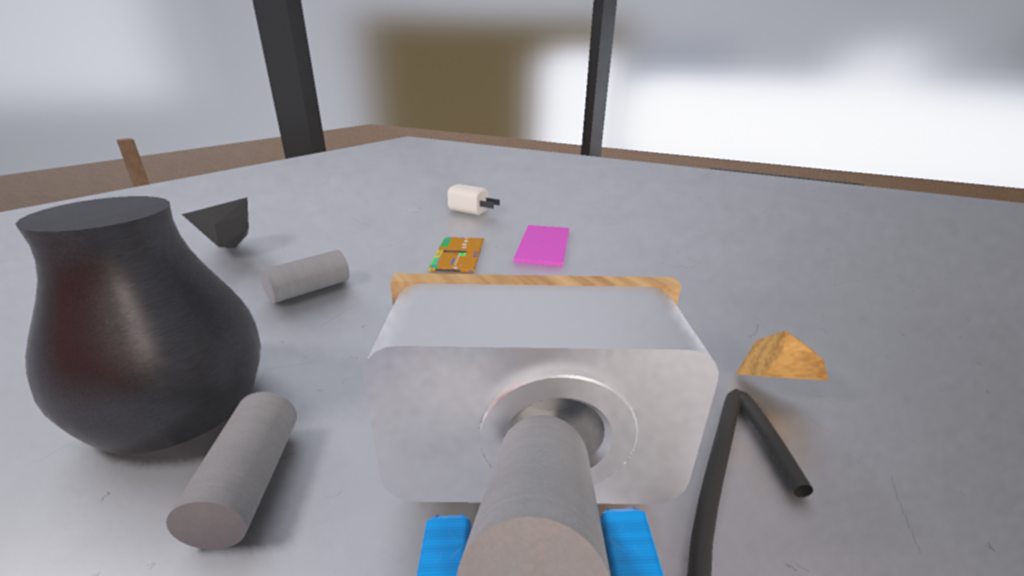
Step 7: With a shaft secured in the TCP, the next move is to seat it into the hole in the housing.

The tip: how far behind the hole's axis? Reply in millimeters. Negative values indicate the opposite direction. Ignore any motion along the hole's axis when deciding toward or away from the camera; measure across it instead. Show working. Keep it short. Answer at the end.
Tip at [543, 459], hole at [558, 439]
Gap along the axis ≈ 5.3 mm
Pushed straight in, it lands at [541, 443]
Its miss has a component of 2.6 px away from the viewer
Scale that way ≈ 2.79 px/mm
Offset = 2.6 / 2.79 = 0.9 mm
Answer: 0.9
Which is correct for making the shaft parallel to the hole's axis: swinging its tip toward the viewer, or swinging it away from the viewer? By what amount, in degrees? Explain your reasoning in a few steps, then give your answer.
If it were straight, the shaft would be seen about 48° from end-on
It's seen about 21° from end-on
Its back end leans 48 - 21 = 27° toward the viewer, so its tip points away from the viewer
Answer: toward, 27 deg
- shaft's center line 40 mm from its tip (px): [536, 554]
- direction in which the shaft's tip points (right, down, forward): [0.10, -0.01, 1.00]
